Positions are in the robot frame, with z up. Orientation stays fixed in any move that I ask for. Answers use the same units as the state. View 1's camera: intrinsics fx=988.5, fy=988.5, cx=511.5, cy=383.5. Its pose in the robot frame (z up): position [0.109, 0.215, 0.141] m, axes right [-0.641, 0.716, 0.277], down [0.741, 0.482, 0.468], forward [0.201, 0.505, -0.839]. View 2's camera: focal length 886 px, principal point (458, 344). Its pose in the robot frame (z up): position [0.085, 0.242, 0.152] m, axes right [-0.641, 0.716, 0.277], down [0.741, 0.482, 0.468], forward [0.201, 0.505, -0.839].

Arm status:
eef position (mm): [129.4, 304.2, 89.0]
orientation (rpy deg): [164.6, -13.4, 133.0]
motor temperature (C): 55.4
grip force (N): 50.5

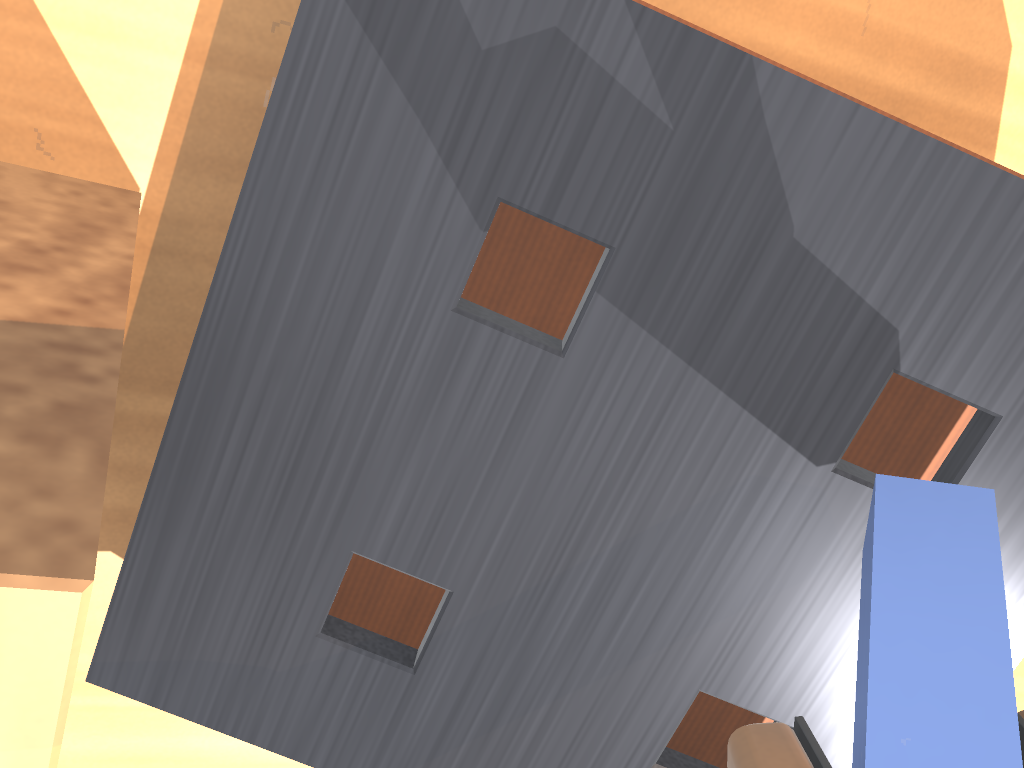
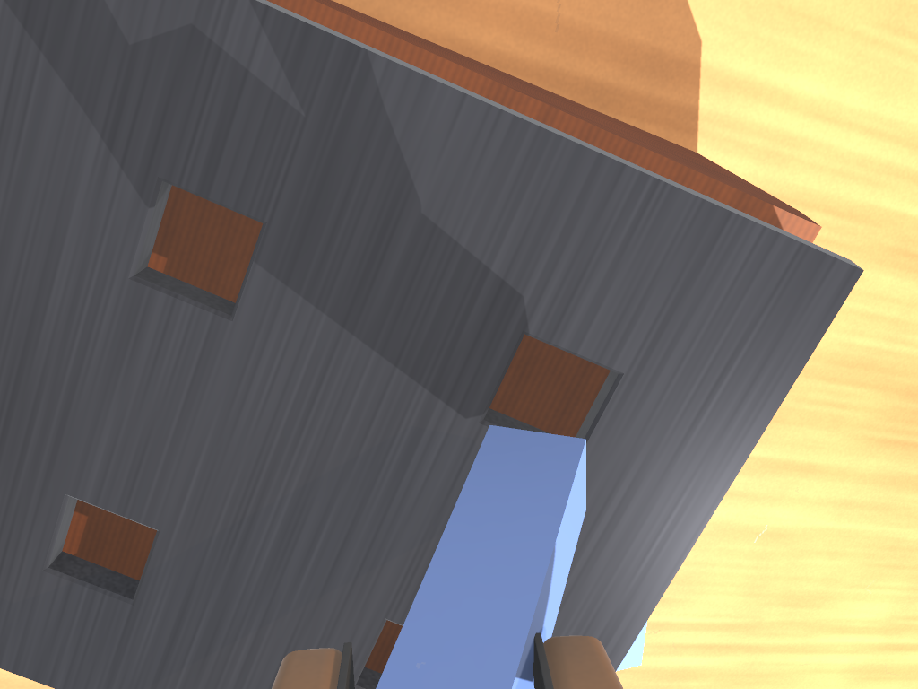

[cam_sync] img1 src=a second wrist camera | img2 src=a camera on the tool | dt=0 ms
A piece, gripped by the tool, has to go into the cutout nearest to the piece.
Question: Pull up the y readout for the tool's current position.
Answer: 304.2 mm
